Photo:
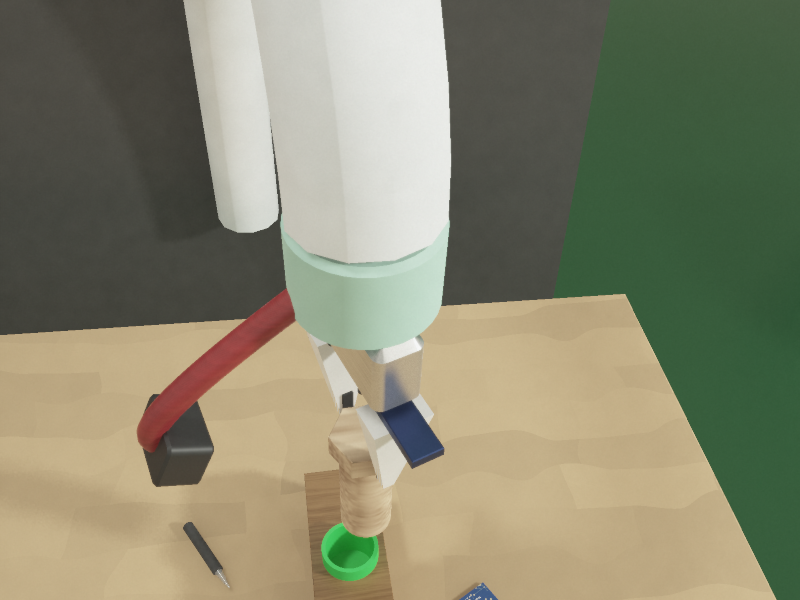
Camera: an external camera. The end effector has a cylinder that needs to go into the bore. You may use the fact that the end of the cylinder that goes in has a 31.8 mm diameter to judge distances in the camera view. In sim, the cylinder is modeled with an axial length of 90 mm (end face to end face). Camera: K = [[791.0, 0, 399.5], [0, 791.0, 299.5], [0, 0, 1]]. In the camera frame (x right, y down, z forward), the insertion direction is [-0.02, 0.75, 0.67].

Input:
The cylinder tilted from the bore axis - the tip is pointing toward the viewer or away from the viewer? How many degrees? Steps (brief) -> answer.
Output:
If it were straight, the cylinder would be seen about 33° from end-on
It's seen about 29° from end-on
Its top leans 33 - 29 = 4° toward the viewer, so its tip points away from the viewer
So: Away, 4°
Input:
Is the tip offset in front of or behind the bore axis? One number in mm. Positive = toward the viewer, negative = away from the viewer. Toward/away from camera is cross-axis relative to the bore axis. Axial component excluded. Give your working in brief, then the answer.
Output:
Tip at [365, 514], bore at [349, 546]
Gap along the axis ≈ 29.4 mm
Pushed straight in, it lands at [366, 539]
Its miss has a component of 5.8 px away from the viewer
Scale that way ≈ 1.36 px/mm
Offset = 5.8 / 1.36 = 4.3 mm
So: -4.3
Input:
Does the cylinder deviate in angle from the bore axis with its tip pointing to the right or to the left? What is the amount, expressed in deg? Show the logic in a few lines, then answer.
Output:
Tip at [365, 514]
50 mm back along its center line: [366, 471]
If it were straight, that would be at [364, 466]
The difference has a component of 1.1 px to the right
At about 1.69 px/mm, that's 1.1 / 1.69 = 0.7 mm
Its top leans asin(0.7 / 50) = 1° that way, so its tip points to the left
So: Left, 1°
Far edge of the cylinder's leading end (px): [364, 492]
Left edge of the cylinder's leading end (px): [340, 515]
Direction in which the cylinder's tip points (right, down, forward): [-0.03, 0.70, 0.71]
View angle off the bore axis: 31°
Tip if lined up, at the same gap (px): [348, 521]
